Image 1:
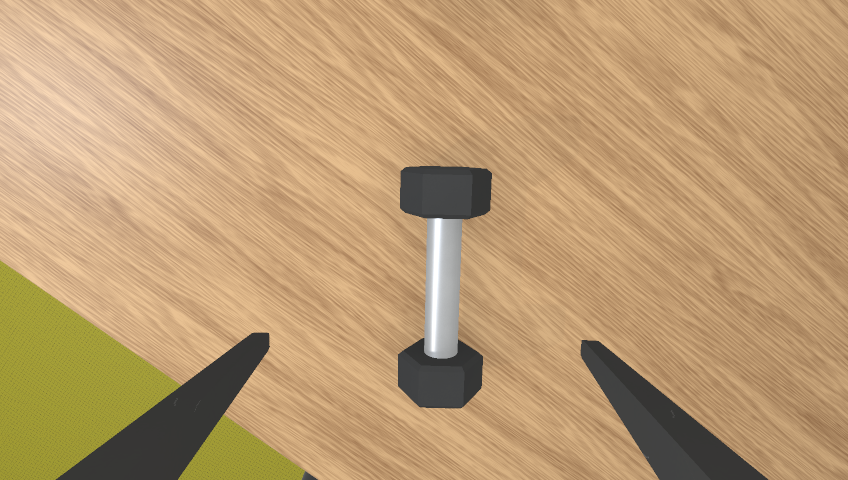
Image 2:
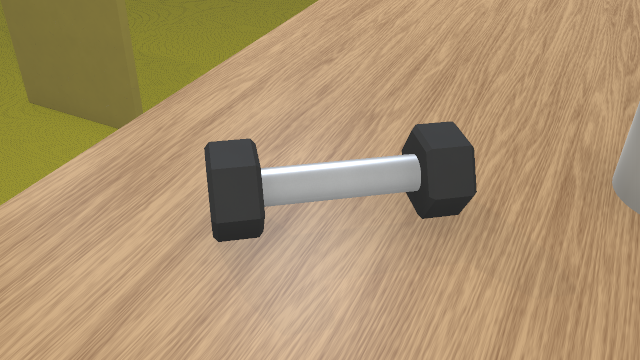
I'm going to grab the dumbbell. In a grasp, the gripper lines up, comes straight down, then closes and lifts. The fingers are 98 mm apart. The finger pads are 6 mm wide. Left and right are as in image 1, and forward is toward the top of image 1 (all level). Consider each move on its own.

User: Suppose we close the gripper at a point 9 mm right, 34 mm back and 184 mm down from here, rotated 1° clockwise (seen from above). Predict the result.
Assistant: It's held firmly, and lifts cleanly.

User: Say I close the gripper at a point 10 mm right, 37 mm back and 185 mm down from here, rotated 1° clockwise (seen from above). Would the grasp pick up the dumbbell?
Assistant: Yes.

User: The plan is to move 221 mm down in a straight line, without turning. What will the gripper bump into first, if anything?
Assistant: The table

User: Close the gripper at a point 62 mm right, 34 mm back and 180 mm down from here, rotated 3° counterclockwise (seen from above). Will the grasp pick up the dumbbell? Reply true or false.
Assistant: false

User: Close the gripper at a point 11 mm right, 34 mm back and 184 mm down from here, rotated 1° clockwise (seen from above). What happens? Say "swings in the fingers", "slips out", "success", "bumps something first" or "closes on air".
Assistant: success

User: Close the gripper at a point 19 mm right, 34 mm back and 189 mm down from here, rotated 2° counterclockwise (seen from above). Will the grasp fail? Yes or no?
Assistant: No

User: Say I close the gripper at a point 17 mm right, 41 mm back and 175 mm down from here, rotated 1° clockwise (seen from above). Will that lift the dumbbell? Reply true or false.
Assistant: false

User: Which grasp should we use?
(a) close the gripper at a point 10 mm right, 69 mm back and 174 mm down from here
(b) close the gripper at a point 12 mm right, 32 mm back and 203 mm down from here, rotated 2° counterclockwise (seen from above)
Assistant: (b)
